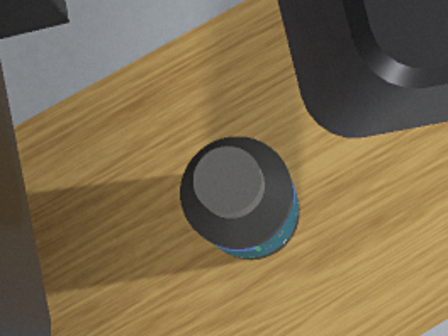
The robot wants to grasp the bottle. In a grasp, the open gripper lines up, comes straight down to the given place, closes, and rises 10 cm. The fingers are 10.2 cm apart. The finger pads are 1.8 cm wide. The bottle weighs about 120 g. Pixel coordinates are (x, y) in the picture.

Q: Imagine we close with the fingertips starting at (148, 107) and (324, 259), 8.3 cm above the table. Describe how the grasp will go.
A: It's held firmly, and lifts cleanly.
